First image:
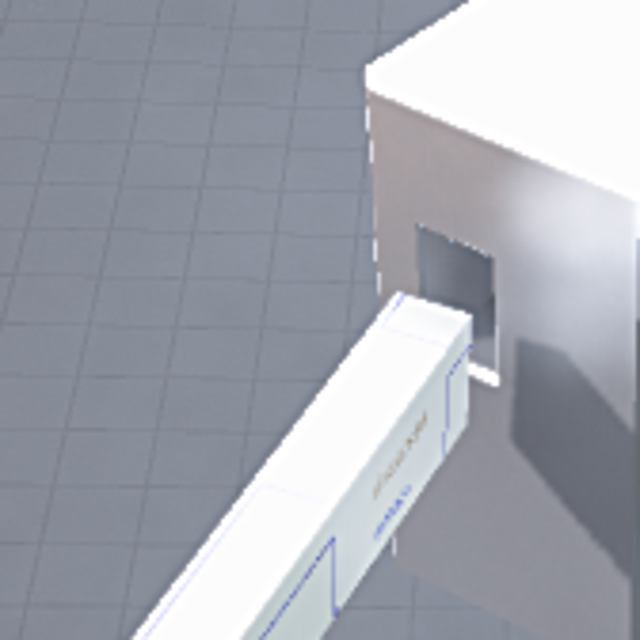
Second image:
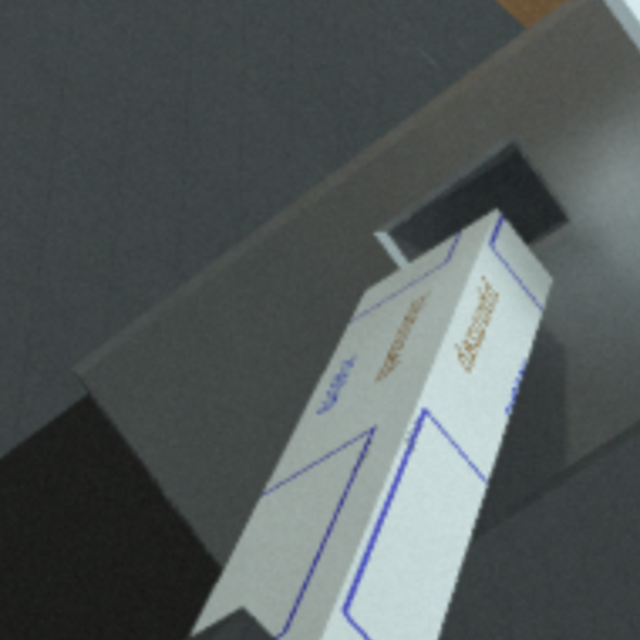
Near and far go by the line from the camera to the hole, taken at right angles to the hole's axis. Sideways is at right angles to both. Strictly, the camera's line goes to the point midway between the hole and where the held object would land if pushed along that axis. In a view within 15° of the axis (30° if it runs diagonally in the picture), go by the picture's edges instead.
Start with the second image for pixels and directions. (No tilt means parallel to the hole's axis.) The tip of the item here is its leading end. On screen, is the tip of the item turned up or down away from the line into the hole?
up
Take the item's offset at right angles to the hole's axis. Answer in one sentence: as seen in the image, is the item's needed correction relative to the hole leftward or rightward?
Its needed correction is leftward.
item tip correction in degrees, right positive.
7.9
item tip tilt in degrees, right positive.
-7.9
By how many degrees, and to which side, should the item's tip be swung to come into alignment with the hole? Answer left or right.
7.9 degrees, right
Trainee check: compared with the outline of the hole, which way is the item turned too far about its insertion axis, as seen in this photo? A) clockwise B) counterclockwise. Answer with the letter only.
A
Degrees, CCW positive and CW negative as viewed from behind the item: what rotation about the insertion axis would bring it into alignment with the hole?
3.3°
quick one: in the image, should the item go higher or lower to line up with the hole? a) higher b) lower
a
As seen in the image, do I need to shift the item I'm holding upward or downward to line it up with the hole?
upward
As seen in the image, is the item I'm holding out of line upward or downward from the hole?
downward
